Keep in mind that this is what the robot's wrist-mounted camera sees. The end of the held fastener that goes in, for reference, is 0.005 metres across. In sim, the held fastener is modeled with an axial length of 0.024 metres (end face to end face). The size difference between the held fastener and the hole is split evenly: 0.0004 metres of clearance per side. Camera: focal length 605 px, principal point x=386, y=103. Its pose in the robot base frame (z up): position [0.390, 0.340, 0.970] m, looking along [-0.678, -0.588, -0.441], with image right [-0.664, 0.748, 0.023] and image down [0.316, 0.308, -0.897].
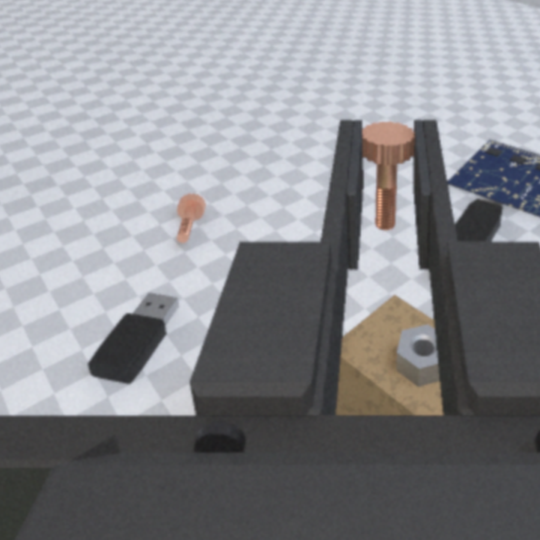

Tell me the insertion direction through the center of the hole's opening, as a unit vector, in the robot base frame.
[0.00, 0.00, -1.00]
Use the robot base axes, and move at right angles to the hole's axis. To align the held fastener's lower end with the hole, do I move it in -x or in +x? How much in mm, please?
-x, 6.1 mm
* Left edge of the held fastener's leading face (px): x=374, y=224
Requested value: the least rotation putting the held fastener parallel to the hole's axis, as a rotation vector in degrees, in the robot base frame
[-1, 2, 0]
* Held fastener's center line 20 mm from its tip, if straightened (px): x=387, y=152
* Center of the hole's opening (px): x=423, y=345
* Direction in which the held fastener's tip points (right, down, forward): [-0.03, 0.91, 0.40]
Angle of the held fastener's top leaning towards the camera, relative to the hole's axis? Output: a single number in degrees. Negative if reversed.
-2
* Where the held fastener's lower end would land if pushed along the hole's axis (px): x=382, y=340
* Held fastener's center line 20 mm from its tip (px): x=387, y=150
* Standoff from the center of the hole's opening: 37.6 mm
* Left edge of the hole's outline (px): x=412, y=344
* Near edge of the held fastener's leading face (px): x=384, y=231
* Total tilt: 2°
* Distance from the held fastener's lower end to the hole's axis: 11.0 mm
